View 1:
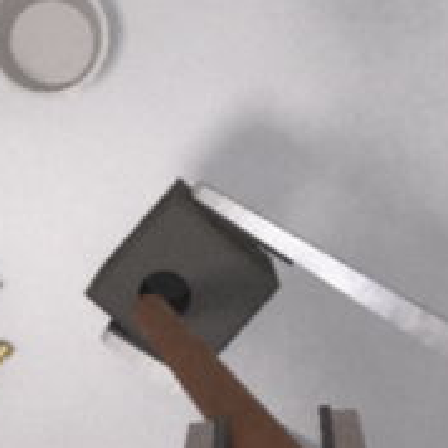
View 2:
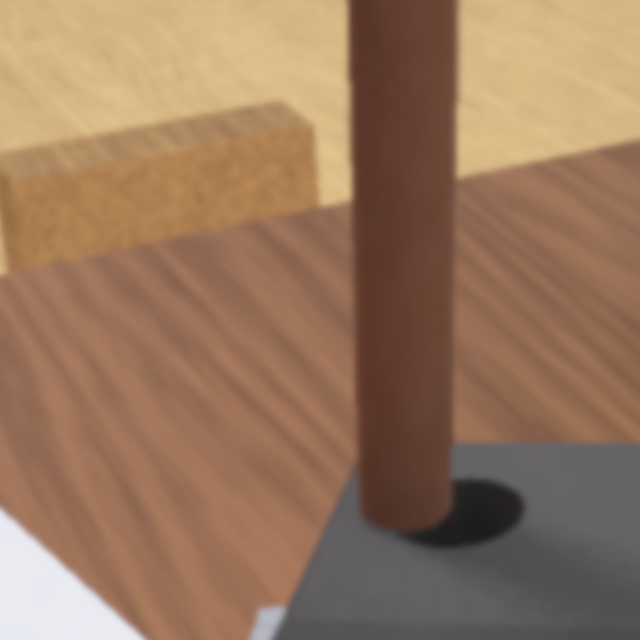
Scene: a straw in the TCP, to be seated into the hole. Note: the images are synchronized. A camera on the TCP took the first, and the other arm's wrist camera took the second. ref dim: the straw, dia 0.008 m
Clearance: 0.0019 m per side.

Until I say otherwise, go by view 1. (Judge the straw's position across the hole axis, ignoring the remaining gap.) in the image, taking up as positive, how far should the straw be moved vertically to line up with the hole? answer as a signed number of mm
+3.3 mm
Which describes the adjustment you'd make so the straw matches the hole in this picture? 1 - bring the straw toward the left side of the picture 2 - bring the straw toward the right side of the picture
2
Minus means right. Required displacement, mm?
-3.1 mm
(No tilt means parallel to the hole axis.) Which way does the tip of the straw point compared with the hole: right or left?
Left
